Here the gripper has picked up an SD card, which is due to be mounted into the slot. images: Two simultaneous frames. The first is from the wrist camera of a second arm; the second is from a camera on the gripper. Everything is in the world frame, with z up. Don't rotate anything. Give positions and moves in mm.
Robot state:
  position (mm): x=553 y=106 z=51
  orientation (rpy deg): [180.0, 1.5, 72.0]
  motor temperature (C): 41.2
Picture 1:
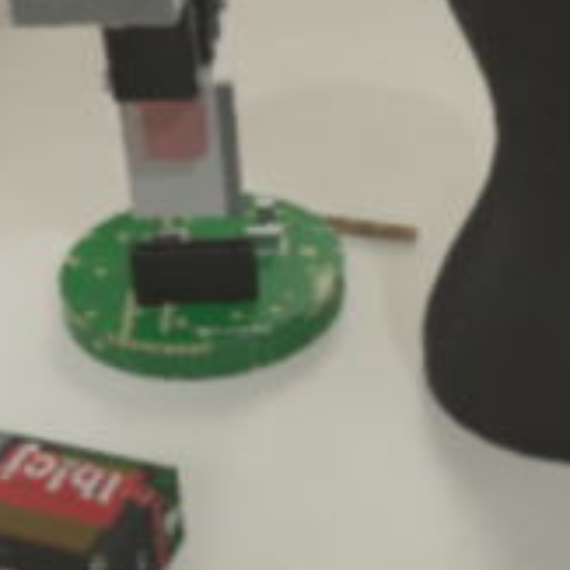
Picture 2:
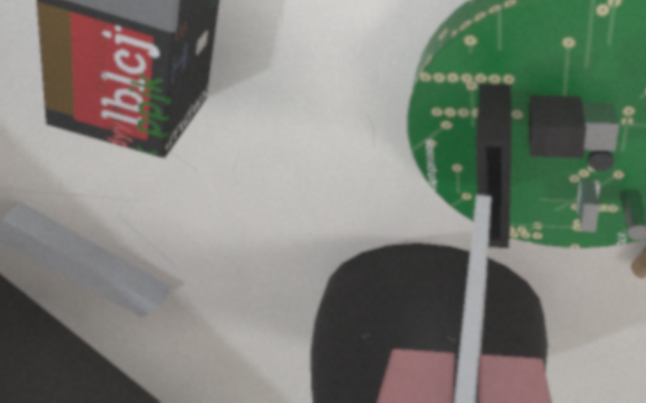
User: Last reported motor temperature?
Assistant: 41.2 C
